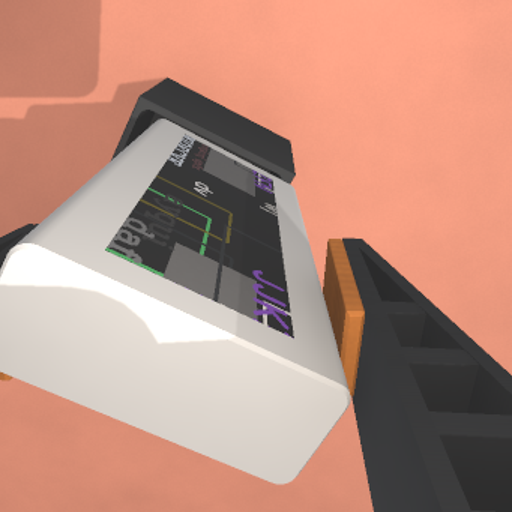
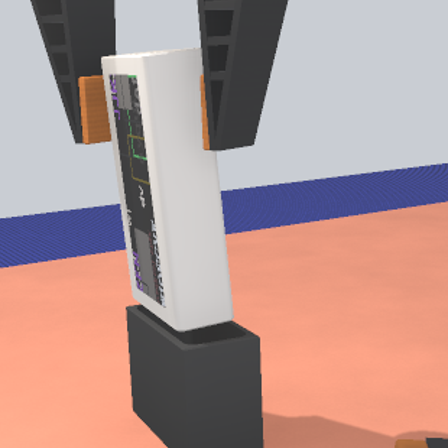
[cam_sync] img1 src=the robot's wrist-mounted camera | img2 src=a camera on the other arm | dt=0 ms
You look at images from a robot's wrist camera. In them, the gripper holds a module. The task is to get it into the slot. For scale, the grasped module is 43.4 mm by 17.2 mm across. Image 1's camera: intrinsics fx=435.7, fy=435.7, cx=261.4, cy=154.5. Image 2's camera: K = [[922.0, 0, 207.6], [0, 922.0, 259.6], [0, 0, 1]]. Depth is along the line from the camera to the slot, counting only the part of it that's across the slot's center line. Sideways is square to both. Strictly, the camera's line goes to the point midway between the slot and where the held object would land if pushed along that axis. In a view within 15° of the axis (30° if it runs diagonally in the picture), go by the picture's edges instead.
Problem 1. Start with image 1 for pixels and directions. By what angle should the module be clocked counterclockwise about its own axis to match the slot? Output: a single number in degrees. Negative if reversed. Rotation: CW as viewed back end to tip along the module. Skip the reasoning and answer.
+1
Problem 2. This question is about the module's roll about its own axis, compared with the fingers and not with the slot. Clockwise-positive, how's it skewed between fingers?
+27°
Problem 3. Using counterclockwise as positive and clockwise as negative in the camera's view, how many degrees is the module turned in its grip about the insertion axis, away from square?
-27°
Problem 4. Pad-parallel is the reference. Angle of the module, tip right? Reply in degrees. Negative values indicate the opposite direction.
-2
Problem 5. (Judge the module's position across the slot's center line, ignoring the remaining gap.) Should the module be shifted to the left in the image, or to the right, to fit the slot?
It should be shifted to the left.
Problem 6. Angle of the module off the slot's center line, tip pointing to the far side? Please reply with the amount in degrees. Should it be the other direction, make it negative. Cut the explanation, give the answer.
+4
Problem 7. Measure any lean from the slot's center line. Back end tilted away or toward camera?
toward
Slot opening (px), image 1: [202, 170]
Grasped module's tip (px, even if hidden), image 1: [216, 178]
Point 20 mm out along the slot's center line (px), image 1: [189, 199]
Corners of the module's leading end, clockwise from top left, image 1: [159, 117], [296, 189], [268, 235], [134, 168]
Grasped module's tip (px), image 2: [180, 308]
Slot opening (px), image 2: [188, 320]
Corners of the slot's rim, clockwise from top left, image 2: [133, 306], [189, 298], [250, 335], [187, 346]
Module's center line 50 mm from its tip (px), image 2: [160, 137]
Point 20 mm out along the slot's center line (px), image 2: [185, 252]
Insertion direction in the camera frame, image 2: [0.04, 0.97, 0.22]
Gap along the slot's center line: 2.6 mm
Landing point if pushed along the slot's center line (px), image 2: [181, 316]
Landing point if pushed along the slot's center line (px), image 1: [217, 175]
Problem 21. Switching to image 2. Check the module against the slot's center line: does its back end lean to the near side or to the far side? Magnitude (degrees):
Near side, 1 degree
